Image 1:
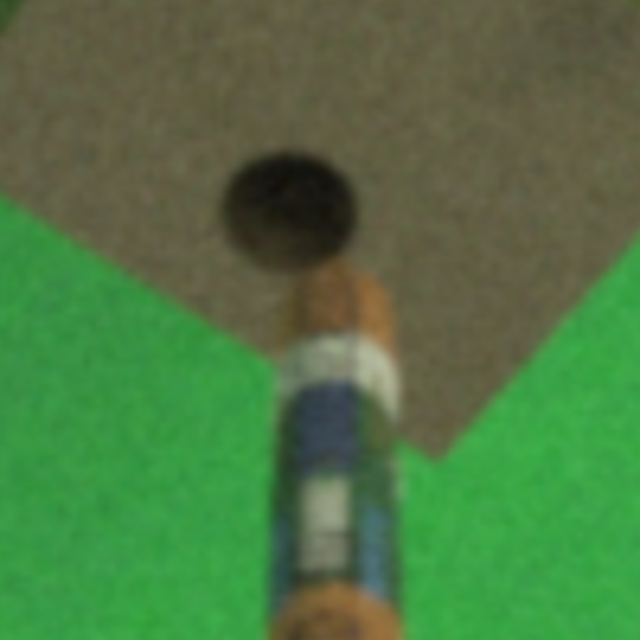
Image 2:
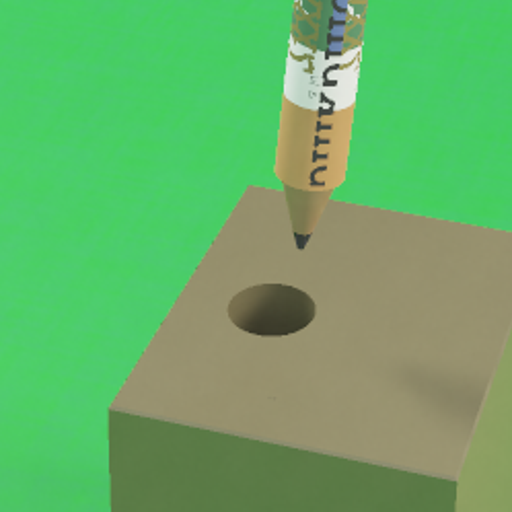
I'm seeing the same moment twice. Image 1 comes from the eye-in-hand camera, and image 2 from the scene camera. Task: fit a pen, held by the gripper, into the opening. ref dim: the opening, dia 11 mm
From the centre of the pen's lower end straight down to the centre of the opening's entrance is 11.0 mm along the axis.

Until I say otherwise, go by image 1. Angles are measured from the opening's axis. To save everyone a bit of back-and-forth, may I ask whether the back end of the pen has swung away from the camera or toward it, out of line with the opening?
Toward
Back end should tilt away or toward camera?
away
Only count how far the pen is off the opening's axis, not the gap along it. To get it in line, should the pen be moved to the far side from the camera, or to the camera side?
To the far side from the camera, 2.4 mm.
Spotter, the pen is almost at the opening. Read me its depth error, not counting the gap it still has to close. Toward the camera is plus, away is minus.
+2.4 mm
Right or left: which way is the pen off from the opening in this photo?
It's off to the right.
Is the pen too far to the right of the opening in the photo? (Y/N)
Y
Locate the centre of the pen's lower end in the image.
[335, 258]
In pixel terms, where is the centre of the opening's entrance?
[289, 213]
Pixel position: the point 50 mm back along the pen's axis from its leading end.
[334, 598]
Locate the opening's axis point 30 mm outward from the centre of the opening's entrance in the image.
[284, 421]
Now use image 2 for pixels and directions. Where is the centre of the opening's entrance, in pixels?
[271, 309]
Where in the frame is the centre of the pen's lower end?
[300, 247]
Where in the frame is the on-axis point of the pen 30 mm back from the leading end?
[328, 25]
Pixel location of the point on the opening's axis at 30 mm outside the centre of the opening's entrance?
[274, 99]
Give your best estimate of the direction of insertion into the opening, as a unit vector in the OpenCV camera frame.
[-0.04, 0.90, 0.44]
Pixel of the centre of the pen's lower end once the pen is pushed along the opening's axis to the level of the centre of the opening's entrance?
[298, 322]
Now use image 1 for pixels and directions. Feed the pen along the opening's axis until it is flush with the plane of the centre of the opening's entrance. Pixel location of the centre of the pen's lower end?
[335, 187]
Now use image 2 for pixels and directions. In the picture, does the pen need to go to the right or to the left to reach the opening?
It needs to go to the left.
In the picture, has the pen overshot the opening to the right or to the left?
It has overshot to the right.
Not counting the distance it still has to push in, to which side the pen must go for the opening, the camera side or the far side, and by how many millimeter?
To the far side, 2.6 mm.
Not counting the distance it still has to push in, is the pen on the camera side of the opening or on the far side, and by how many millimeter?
On the camera side, 2.6 mm.
